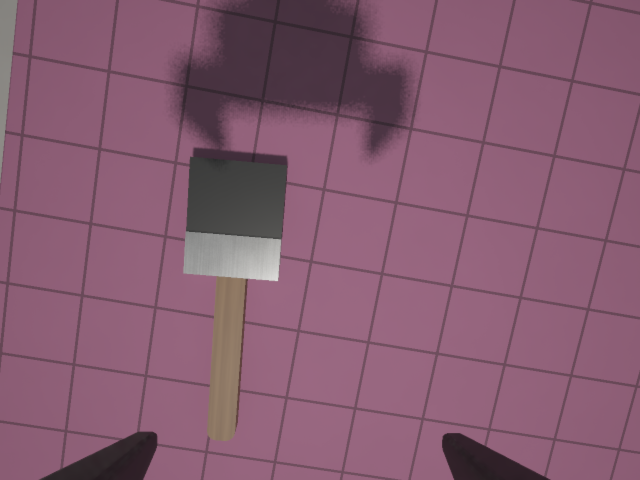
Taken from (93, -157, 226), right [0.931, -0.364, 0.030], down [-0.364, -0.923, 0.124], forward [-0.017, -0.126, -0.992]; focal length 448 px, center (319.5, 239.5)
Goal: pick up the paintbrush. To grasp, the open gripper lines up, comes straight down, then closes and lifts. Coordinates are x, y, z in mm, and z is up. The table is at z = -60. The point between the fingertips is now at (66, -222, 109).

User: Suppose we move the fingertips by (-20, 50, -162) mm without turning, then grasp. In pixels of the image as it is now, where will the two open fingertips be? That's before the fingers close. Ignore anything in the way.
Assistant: (180, 234) and (307, 237)

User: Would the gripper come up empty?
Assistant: No.
